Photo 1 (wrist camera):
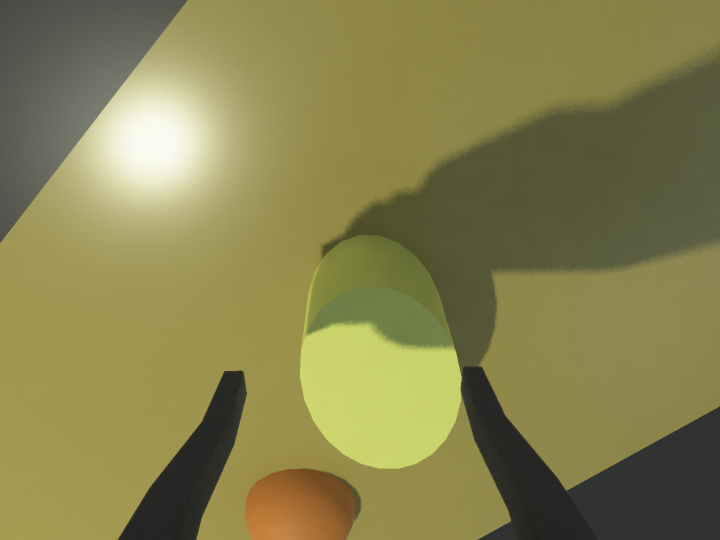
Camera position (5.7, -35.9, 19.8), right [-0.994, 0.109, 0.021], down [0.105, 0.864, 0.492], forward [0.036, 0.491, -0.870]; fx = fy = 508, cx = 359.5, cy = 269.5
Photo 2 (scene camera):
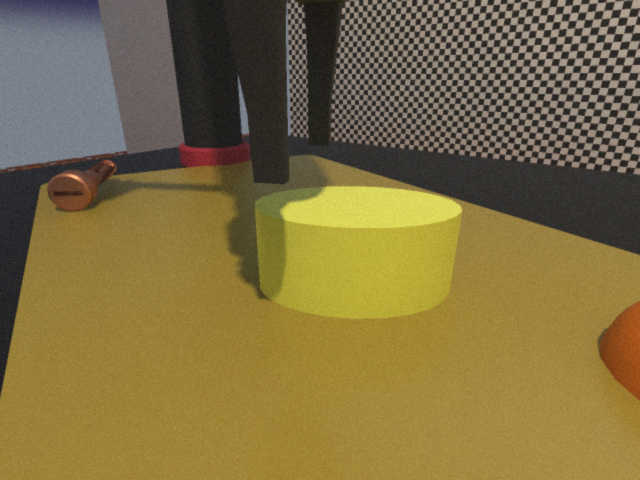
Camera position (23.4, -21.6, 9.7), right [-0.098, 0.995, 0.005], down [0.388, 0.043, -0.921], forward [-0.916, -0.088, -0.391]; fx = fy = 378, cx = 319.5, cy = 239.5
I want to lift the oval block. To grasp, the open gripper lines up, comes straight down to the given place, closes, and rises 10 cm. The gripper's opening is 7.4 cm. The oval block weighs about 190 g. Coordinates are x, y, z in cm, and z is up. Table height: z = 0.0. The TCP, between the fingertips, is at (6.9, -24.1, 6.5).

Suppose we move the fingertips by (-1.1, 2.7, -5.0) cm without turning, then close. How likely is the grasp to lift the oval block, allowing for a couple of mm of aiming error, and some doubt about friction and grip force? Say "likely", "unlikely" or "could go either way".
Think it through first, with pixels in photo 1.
Open fingertips: (302, 350) and (465, 347)
Their height above the table: 1.5 cm
Way in: clear.
The fingers overlap it by 2.8 cm from their tips.
Width at the pads: 6.4 cm
Once gripped, the pads press on it about 5° from head-on.
Weight: about 190 g
Center of mass: (379, 354), 0.2 cm horizontally from the middle of where it's gripped
The pads can hold that.
Answer: likely

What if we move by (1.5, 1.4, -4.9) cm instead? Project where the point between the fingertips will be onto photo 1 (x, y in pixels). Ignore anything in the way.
(322, 331)

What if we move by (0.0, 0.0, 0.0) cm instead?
(353, 380)
